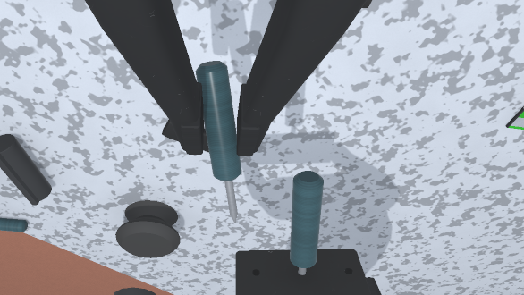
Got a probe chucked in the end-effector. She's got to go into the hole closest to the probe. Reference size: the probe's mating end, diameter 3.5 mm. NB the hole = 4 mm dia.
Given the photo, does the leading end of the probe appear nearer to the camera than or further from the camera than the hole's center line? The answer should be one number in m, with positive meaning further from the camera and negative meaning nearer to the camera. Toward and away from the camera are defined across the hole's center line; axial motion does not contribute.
0.002

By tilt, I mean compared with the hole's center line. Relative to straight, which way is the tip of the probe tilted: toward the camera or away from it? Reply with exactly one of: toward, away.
toward

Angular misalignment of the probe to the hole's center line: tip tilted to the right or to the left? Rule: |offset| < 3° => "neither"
right

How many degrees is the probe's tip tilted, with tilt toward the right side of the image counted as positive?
5°
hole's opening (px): [256, 272]
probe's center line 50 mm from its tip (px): [218, 117]
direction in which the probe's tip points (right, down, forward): [0.15, 0.90, 0.40]
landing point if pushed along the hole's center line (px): [237, 269]
